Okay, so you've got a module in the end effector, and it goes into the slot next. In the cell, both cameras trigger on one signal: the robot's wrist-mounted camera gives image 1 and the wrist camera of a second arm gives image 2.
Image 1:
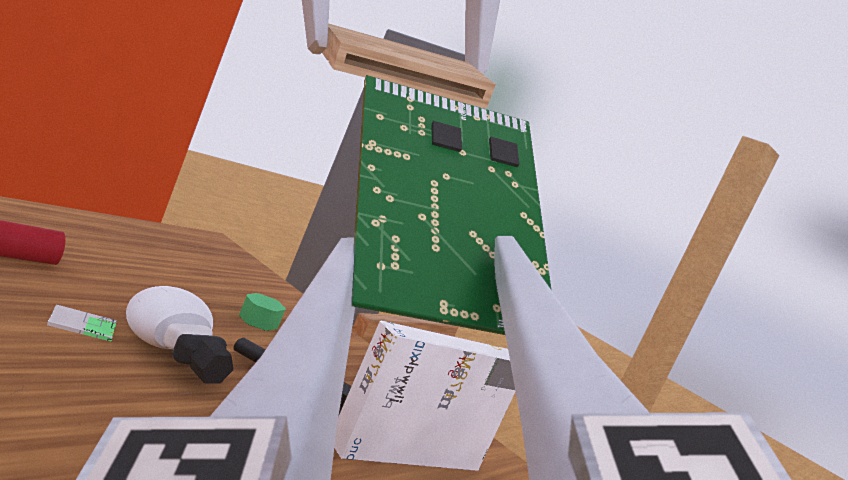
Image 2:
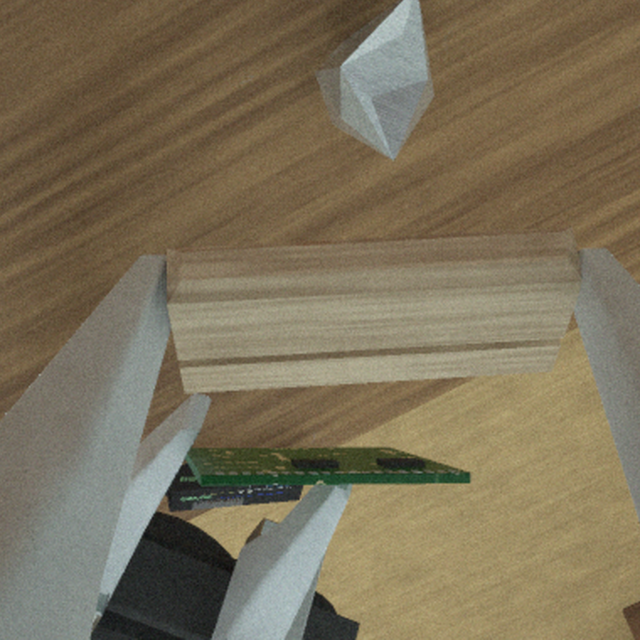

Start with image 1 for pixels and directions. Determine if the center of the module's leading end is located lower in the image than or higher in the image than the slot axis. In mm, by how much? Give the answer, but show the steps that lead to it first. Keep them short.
Leading end at (449, 100), slot at (417, 77)
Gap along the axis ≈ 32.2 mm
Pushed straight in, it lands at (410, 62)
Its miss has a component of 15.5 px up in the image
Scale that way ≈ 3.61 px/mm
Offset = 15.5 / 3.61 = 4.3 mm
Answer: higher, 4.3 mm
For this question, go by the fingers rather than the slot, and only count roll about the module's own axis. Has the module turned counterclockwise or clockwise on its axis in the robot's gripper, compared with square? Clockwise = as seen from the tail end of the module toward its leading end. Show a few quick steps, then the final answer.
Across its leading end, its midline runs from (366, 76) to (526, 123)
Square in the fingers, that would run from (362, 102) to (536, 99)
So it's rolled about 22° clockwise
Answer: clockwise
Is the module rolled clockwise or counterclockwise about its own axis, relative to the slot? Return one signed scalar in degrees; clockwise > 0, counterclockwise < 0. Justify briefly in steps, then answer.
Across its leading end, its midline runs from (366, 76) to (526, 123)
Matched to the slot, that would run from (367, 74) to (525, 125)
So it's rolled about 2° counterclockwise
Answer: -2
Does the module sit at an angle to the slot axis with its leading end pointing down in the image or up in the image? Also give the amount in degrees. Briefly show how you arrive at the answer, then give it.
Leading end at (449, 100)
50 mm back along its center line: (456, 281)
If it were straight, that would be at (542, 192)
The difference has a component of 94.1 px down in the image
At about 4.73 px/mm, that's 94.1 / 4.73 = 19.9 mm
Its tail end leans asin(19.9 / 50) = 23° that way, so its leading end points up in the image
Answer: up, 23 degrees
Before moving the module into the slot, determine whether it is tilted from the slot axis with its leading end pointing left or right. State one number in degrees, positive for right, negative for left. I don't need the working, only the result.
15
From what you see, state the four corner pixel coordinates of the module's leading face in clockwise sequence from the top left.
(367, 74), (528, 120), (525, 125), (364, 79)
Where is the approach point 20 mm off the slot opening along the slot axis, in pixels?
(440, 100)
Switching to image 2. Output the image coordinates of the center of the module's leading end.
(338, 479)
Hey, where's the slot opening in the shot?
(367, 356)
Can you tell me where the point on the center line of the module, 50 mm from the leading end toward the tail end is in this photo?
(294, 455)
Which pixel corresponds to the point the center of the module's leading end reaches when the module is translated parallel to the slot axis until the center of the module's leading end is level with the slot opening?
(342, 381)
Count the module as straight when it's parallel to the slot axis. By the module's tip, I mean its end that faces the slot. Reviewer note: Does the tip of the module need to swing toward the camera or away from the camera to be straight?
The tip needs to swing 27° away from the camera.
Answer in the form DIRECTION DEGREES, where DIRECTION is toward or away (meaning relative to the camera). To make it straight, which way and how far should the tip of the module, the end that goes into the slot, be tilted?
away 27
